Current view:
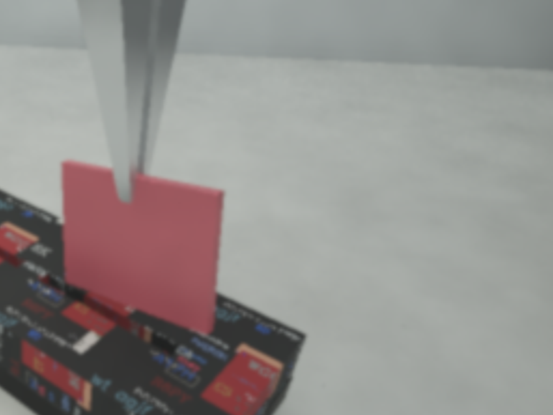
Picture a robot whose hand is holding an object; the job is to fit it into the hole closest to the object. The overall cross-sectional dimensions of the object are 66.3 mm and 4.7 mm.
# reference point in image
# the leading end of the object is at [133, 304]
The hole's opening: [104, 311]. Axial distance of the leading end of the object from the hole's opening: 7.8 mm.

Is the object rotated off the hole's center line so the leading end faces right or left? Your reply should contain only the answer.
right
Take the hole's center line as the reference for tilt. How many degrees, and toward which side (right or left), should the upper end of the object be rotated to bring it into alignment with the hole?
5.2° to the right
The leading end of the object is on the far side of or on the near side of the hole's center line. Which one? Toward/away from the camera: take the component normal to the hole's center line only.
near side
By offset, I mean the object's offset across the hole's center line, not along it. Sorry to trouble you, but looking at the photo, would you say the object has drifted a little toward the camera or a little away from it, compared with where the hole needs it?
toward
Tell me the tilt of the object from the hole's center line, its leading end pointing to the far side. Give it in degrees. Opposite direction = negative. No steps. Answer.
-8.9
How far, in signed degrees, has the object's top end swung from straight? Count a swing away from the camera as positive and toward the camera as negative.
+8.9°
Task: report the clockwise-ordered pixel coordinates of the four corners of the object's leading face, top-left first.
[65, 282], [72, 278], [213, 329], [206, 335]
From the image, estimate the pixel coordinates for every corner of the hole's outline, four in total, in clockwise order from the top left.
[38, 280], [48, 273], [180, 347], [171, 355]
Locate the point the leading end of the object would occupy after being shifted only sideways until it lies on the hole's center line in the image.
[105, 296]
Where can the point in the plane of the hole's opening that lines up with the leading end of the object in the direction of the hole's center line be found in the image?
[131, 318]
